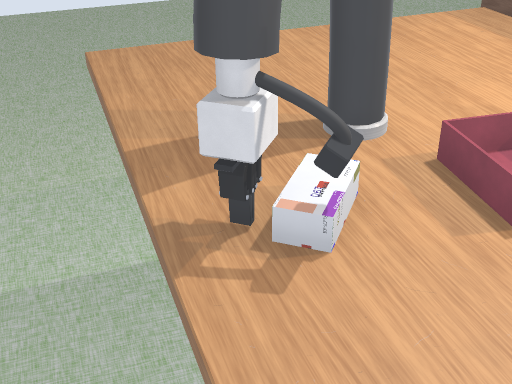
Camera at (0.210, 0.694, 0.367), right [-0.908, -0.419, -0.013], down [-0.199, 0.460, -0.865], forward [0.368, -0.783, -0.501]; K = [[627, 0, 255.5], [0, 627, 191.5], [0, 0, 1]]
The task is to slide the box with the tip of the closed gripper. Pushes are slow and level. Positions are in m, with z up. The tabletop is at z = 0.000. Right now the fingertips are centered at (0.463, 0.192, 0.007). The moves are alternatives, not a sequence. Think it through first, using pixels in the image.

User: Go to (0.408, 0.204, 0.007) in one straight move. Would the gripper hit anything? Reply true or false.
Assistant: Path of the gripper's tip: (242, 221) to (285, 239)
Height above the table: 0.007 m to 0.007 m
After 0.027 m, a finger hits the box at (276, 200).
Answer: true

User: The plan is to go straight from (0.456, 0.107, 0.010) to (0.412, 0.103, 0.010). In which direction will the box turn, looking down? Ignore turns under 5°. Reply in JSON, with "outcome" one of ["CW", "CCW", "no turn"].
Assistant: Center of mass: (318, 199)
Path: (279, 184) to (316, 190)
Looking along the push, its line passes 0.037 m left of the center of mass.
Pushing on the left turns it clockwise.
Answer: {"outcome": "CW"}

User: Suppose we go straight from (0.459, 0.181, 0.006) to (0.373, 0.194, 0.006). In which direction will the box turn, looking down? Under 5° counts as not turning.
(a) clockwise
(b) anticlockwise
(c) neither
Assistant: Center of mass: (318, 199)
Path: (249, 217) to (320, 241)
Looking along the push, its line passes 0.050 m right of the center of mass.
Pushing on the right turns it counterclockwise.
Answer: b

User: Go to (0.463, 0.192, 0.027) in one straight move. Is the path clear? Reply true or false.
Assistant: Path of the gripper's tip: (242, 221) to (241, 204)
Height above the table: 0.007 m to 0.027 m
Nothing is in the way.
Answer: true

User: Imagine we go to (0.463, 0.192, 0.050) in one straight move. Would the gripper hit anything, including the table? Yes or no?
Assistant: Path of the gripper's tip: (242, 221) to (241, 185)
Height above the table: 0.007 m to 0.050 m
Nothing is in the way.
Answer: No

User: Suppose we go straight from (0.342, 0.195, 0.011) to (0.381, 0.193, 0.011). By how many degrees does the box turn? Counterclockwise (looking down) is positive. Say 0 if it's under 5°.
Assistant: Center of mass: (318, 199)
Path: (350, 245) to (314, 235)
Looking along the push, its line passes 0.052 m left of the center of mass.
Pushing on the left turns it clockwise.
Answer: -21

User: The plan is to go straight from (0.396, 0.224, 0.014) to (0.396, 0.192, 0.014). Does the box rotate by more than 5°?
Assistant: Center of mass: (318, 199)
Path: (288, 246) to (300, 229)
Looking along the push, its line passes 0.001 m right of the center of mass.
That leaves almost no lever to turn it.
Answer: No.

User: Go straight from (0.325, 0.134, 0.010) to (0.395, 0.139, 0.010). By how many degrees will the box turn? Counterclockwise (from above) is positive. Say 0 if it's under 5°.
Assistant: Center of mass: (318, 199)
Path: (383, 219) to (319, 207)
The line of the push goes through the center of mass.
That leaves almost no lever to turn it.
Answer: 0
